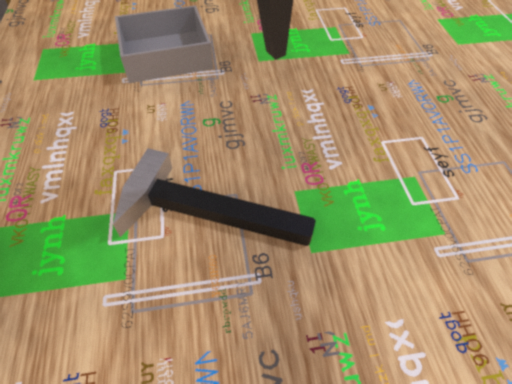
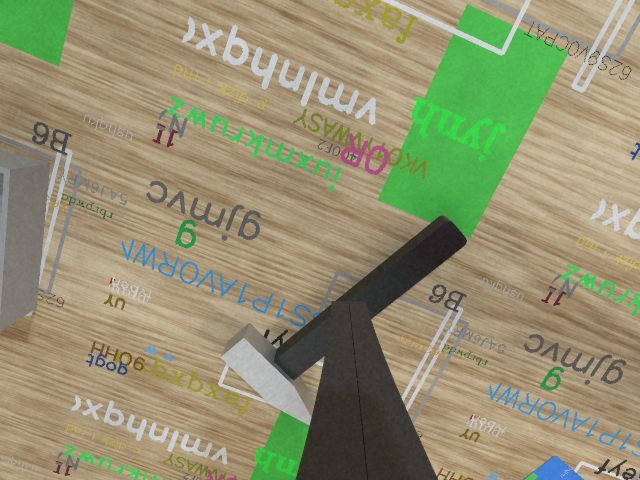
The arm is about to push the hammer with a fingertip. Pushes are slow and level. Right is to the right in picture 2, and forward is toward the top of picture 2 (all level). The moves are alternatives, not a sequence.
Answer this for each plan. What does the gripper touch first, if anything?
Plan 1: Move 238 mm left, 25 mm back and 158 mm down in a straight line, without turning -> The tray
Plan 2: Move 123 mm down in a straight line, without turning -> Nothing
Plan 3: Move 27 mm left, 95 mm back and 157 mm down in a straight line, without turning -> The hammer
